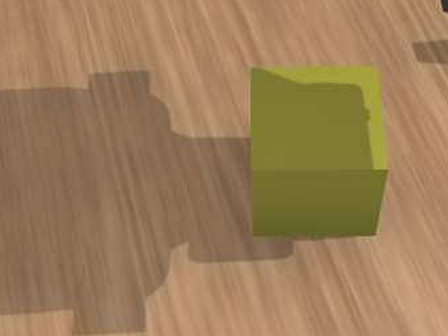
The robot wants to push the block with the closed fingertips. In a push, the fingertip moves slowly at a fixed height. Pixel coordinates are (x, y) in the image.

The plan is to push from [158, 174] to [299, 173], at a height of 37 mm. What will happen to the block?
It slides, and turns counterclockwise by about 25° (seen from above).
